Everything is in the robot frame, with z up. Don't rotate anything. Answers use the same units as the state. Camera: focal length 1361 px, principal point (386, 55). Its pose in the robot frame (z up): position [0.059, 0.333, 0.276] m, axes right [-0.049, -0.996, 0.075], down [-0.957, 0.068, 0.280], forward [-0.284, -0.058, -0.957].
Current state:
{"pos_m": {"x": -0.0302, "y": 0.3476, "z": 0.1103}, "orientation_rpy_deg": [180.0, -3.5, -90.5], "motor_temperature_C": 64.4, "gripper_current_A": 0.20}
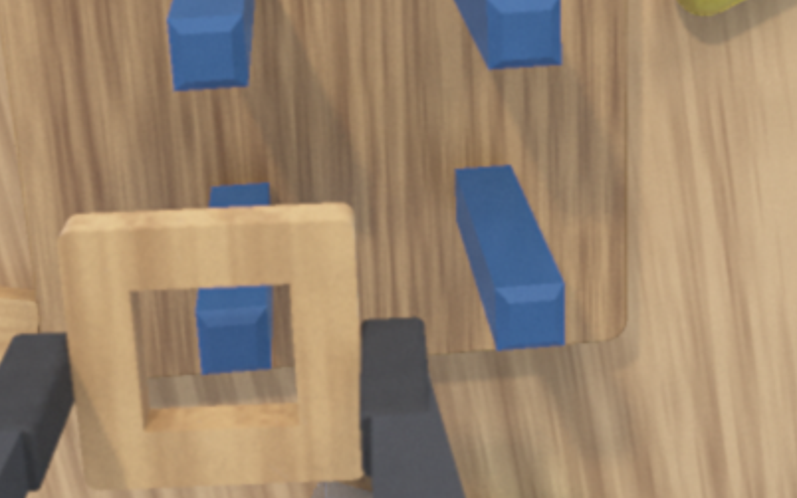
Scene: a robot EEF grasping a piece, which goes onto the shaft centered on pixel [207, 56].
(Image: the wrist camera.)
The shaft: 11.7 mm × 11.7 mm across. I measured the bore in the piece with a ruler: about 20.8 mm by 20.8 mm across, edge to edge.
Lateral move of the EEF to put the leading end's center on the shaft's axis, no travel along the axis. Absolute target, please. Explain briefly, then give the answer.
Now at {"x": -0.0302, "y": 0.3476, "z": 0.1103}
Move by {"x": 0.0296, "y": 0.0010, "z": 0.0000}
x: -0.0302 + 0.0296 = -0.0006
y: 0.3476 + 0.0010 = 0.3486
z: 0.1103 + 0.0000 = 0.1103
So: {"x": -0.0006, "y": 0.3486, "z": 0.1103}
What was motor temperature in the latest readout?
64.4 C
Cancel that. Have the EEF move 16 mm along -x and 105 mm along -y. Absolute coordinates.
{"x": -0.0462, "y": 0.2426, "z": 0.1103}
